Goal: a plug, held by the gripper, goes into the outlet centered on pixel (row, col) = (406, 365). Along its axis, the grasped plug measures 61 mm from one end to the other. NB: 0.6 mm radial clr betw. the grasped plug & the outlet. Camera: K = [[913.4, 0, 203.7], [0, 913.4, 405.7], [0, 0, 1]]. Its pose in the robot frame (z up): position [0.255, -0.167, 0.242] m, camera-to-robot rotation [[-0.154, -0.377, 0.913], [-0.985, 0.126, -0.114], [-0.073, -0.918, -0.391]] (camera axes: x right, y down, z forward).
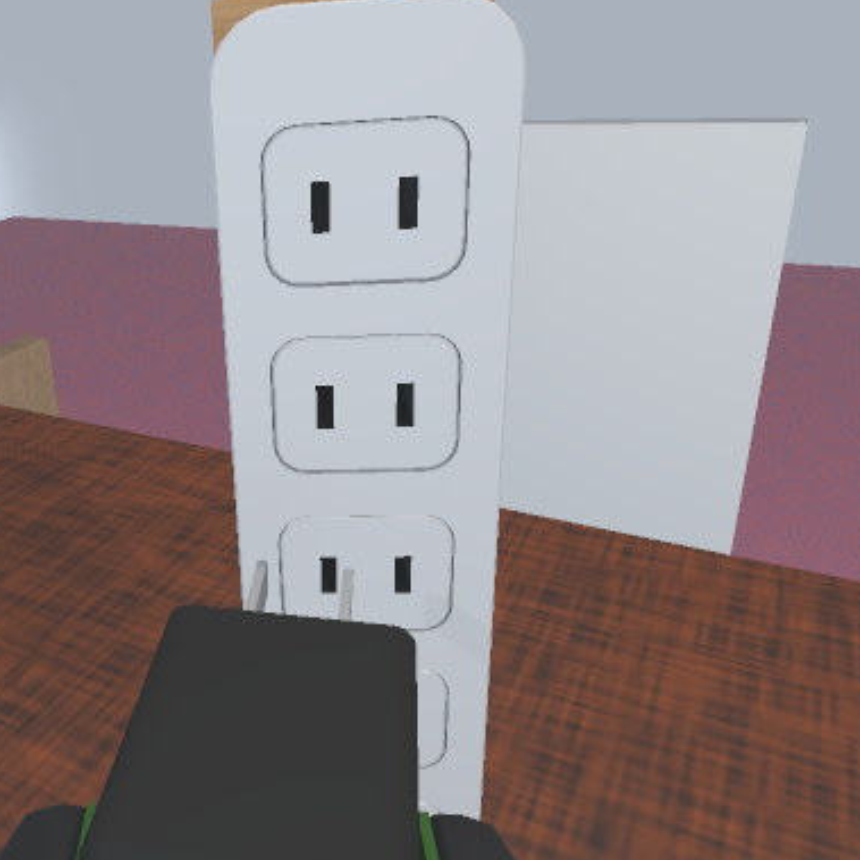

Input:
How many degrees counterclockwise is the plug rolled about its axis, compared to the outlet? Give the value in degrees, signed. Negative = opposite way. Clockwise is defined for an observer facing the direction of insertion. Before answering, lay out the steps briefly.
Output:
Across its leading end, its midline runs from [257, 576] to [352, 585]
Matched to the outlet, that would run from [257, 578] to [353, 583]
So it's rolled about 3° clockwise
Answer: -3
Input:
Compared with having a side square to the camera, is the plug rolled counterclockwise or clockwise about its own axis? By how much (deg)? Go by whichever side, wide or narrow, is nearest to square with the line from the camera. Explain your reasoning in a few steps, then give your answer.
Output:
Across its leading end, its midline runs from [257, 576] to [352, 585]
Square to the camera, that would run from [258, 571] to [352, 590]
So it's rolled about 7° counterclockwise
Answer: Counterclockwise, 7°
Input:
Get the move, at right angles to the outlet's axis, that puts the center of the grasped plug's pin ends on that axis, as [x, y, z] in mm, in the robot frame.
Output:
[-2.5, -9.9, 19.3]
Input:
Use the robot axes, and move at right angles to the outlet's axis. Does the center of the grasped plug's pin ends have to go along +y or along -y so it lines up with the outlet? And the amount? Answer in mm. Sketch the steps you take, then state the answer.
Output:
Move right ≈ 11.2 mm, along [-0.25, -0.97, 0.05]
Move farther from the camera ≈ -18.8 mm, along [-0.01, -0.05, -1.00]
y: 11.2 × -0.97 + -18.8 × -0.05 = -9.9 mm
Answer: -y, 9.9 mm
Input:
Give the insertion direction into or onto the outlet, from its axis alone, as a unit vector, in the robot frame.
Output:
[0.97, -0.25, 0.00]
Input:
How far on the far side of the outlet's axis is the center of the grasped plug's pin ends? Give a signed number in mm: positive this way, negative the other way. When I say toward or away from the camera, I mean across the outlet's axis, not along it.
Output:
+18.8
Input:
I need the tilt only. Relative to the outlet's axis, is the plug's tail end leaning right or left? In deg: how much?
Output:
Left, 6°
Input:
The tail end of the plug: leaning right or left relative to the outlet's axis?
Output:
Left
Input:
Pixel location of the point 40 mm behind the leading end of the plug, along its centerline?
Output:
[269, 787]
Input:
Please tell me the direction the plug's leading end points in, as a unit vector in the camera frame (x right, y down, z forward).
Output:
[0.20, -0.40, 0.90]
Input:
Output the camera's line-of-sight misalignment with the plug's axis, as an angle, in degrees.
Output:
35°
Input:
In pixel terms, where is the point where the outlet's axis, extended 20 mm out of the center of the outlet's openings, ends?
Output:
[374, 462]
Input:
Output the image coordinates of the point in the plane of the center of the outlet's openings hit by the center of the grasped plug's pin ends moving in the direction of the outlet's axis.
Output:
[304, 512]
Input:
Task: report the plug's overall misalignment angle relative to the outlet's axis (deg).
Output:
6°
